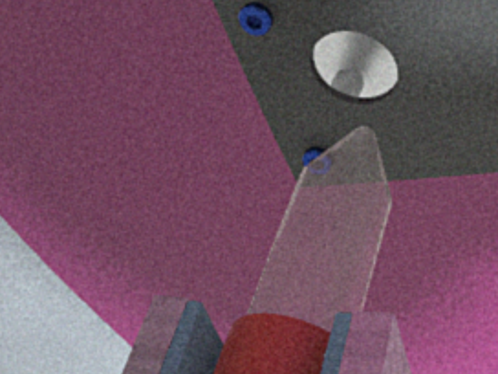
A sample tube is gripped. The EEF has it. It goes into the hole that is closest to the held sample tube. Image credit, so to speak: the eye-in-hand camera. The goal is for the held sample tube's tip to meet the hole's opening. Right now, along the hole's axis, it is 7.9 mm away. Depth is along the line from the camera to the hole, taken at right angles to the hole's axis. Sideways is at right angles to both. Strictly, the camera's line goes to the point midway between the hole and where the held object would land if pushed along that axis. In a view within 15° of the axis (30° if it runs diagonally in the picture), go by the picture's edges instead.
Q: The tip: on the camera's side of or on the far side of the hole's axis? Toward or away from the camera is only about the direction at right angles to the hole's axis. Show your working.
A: Tip at x=364, y=135, hole at x=353, y=69
Gap along the axis ≈ 7.9 mm
Pushed straight in, it lands at x=378, y=95
Its miss has a component of 16.2 px away from the camera
Scale that way ≈ 5.83 px/mm
Offset = 16.2 / 5.83 = 2.8 mm
Final answer: Far side
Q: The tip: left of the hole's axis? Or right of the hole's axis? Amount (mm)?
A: Right, 4.3 mm
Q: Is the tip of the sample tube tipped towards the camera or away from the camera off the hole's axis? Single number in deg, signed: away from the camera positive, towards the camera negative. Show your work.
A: If it were straight, the sample tube would be seen about 44° from end-on
It's seen about 45° from end-on
Its tail end leans 45 - 44 = 1° away from the camera, so its tip points towards the camera
Final answer: -1
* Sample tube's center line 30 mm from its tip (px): x=299, y=333
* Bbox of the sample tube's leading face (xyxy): [354, 126, 375, 143]
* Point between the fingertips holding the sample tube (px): x=290, y=356
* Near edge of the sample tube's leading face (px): x=367, y=127
